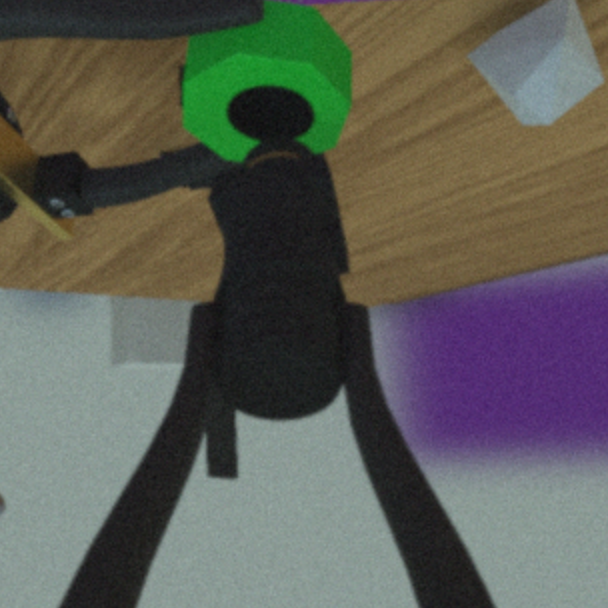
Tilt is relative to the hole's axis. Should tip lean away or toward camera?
toward

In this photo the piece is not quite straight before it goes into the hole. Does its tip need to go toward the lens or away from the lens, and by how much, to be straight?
Toward the lens, 21°

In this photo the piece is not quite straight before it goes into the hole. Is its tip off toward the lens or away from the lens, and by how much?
Away from the lens, 21°

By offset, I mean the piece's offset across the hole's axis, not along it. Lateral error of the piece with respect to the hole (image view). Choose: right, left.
Right

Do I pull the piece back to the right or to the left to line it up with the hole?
left

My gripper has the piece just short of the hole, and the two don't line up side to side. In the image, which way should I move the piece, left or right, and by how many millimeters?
Left, 3.9 mm
